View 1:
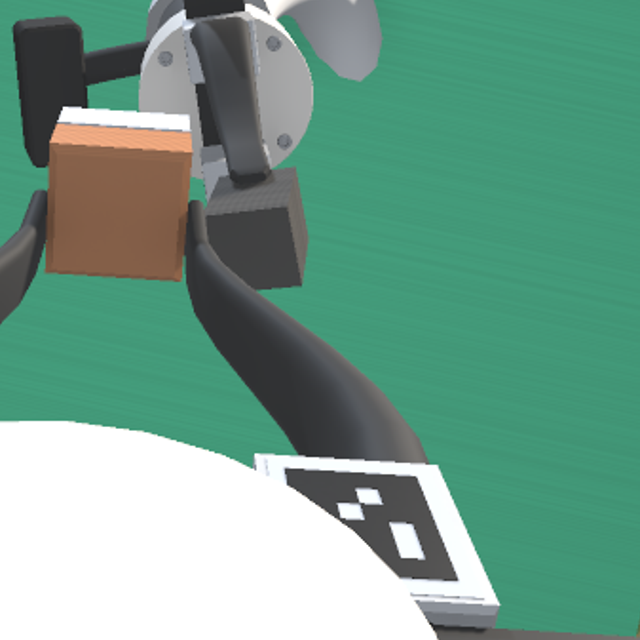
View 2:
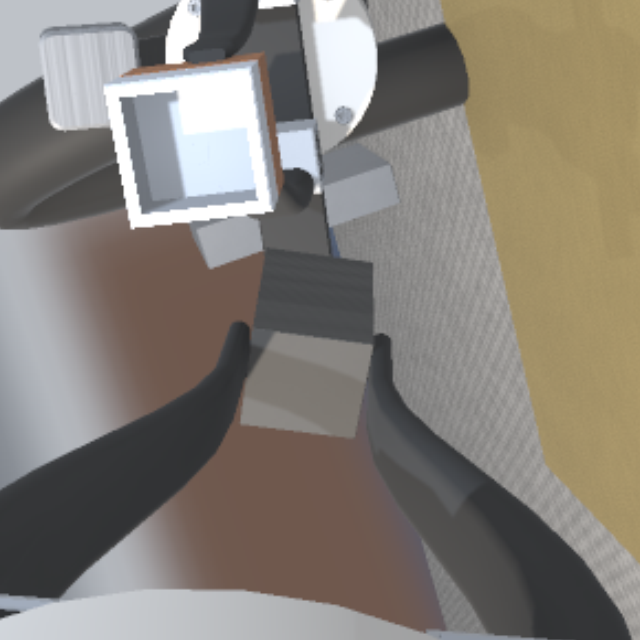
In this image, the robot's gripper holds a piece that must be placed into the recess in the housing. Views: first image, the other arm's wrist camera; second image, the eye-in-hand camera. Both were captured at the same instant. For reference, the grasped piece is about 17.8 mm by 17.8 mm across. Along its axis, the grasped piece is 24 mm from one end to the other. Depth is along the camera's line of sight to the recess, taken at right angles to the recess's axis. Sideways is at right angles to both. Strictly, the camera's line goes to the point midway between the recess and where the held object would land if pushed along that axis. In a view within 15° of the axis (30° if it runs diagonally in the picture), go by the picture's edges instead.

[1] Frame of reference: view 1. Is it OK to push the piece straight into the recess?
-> No. Tilt the piece's tail end 12 degrees to the left, pivoting on its leading end. Roll it 16 degrees anticlockwise, as seen from its tail end. Shift the piece 24.8 mm to the left and 20.6 mm nearer to the camera. Then slide it straight in.
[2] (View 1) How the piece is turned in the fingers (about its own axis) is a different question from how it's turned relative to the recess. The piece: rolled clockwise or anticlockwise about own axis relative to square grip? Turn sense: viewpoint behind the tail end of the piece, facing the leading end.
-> clockwise
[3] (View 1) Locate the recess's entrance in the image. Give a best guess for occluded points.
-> [122, 169]
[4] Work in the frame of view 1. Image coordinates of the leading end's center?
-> [251, 251]
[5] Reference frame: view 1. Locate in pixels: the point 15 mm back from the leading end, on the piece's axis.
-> [259, 222]
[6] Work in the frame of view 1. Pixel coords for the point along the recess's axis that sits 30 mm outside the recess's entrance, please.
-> [128, 125]
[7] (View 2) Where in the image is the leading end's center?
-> [312, 299]
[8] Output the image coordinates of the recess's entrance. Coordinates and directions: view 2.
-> [189, 150]
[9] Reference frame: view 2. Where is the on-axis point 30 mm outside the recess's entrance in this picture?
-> [152, 194]
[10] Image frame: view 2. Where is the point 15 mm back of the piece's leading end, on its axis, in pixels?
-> [308, 350]
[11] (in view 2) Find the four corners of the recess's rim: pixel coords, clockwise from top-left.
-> [118, 97], [239, 82], [258, 200], [141, 214]
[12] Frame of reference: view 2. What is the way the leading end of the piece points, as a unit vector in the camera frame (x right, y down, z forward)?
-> [0.00, -0.48, 0.88]
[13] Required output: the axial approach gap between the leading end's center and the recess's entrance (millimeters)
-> 2.3
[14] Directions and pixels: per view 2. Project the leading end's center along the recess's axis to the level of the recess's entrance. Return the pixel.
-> [313, 294]
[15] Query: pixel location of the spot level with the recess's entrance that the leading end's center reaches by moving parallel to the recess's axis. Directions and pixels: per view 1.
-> [252, 256]
